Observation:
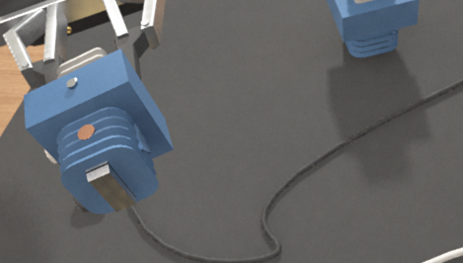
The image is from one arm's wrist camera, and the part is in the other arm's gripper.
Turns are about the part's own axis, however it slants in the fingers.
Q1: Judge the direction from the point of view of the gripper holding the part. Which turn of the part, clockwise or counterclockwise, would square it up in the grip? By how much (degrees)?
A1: 7.3° counterclockwise

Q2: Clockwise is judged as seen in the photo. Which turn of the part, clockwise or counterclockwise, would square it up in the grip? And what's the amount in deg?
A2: 7.3° clockwise
